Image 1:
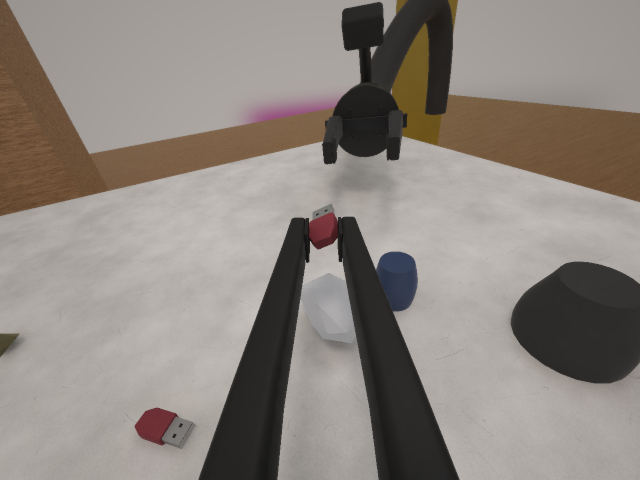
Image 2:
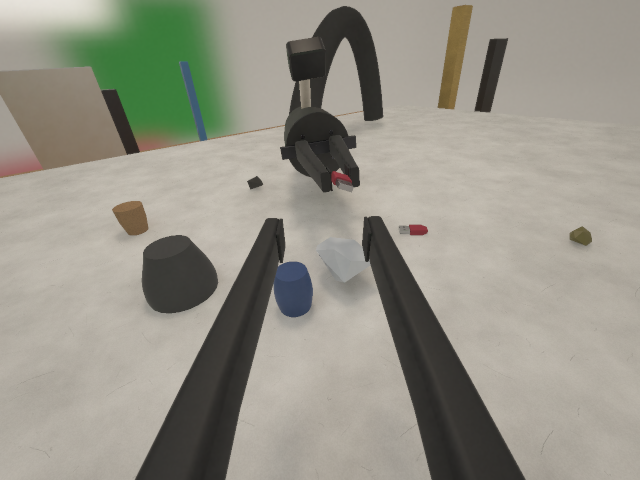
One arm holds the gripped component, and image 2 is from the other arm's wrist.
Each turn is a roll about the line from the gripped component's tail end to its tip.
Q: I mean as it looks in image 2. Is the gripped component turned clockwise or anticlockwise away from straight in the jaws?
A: Clockwise
